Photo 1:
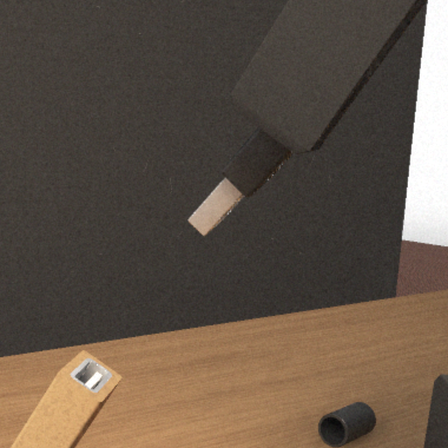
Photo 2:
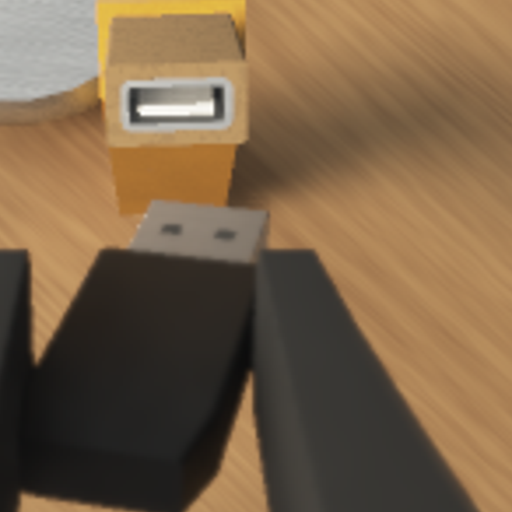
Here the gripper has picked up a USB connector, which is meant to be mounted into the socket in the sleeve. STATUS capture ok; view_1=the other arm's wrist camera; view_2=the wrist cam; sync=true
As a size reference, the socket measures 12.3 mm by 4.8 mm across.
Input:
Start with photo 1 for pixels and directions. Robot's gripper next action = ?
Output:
Tilt the USB connector's back end 8° to the left and 15° away from the viewer, pivoting on its leading end. Shift the USB connector 2 mm to the left and 2 mm toward the viewer. Then push it straight in.
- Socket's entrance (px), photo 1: [91, 374]
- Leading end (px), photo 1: [205, 219]
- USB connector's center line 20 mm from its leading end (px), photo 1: [274, 143]
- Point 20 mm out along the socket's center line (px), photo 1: [142, 298]
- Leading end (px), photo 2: [210, 224]
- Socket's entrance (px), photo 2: [176, 104]
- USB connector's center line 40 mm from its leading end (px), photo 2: [101, 475]
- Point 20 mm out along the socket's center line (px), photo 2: [180, 150]
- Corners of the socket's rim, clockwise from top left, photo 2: [127, 88], [224, 84], [225, 121], [129, 124]
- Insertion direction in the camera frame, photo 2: [0.00, -0.40, 0.92]
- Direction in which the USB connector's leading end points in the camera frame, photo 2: [0.25, -0.53, 0.81]
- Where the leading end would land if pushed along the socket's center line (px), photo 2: [196, 117]
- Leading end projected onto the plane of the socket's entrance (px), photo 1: [101, 376]

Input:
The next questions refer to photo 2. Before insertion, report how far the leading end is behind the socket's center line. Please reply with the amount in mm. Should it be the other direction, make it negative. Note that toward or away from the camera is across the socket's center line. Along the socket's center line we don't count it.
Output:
2

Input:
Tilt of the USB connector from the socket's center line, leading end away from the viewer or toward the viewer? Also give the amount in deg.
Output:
Toward, 8°
